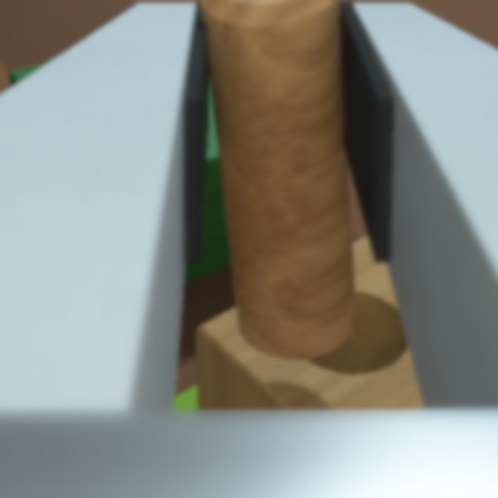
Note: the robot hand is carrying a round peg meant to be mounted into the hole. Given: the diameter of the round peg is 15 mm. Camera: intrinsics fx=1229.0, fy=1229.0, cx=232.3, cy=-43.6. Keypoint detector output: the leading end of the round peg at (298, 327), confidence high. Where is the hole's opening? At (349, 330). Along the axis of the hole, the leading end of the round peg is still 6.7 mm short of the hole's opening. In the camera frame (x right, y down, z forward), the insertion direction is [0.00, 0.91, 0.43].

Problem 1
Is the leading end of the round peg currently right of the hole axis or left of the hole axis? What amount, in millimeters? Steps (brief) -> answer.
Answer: Leading end at (298, 327), hole at (349, 330)
Gap along the axis ≈ 6.7 mm
Pushed straight in, it lands at (296, 367)
Its miss has a component of 50.8 px left
Scale that way ≈ 7.65 px/mm
Offset = 50.8 / 7.65 = 6.6 mm
Final answer: Left, 6.6 mm

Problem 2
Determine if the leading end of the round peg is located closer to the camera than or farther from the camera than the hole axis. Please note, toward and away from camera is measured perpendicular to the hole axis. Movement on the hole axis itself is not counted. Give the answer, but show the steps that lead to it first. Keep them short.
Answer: Leading end at (298, 327), hole at (349, 330)
Gap along the axis ≈ 6.7 mm
Pushed straight in, it lands at (296, 367)
Its miss has a component of 40.9 px closer to the camera
Scale that way ≈ 5.42 px/mm
Offset = 40.9 / 5.42 = 7.5 mm
Final answer: Closer

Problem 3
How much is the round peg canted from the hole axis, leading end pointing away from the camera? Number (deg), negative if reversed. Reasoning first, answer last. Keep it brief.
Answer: If it were straight, the round peg would be seen about 48° from end-on
It's seen about 48° from end-on
Its top leans 48 - 48 = 0°
Final answer: 0

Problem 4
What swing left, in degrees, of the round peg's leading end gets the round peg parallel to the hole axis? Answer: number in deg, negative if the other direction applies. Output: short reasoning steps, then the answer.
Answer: Leading end at (298, 327)
30 mm back along its center line: (280, 127)
If it were straight, that would be at (303, 126)
The difference has a component of 23.5 px left
At about 8.63 px/mm, that's 23.5 / 8.63 = 2.7 mm
Its top leans asin(2.7 / 30) = 5° that way, so its leading end points right
Final answer: +5
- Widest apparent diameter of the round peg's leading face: 91 px
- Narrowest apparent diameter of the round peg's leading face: 64 px
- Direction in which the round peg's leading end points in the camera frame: [0.09, 0.90, 0.43]
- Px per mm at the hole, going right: 7.5
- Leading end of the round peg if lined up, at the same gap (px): (351, 290)
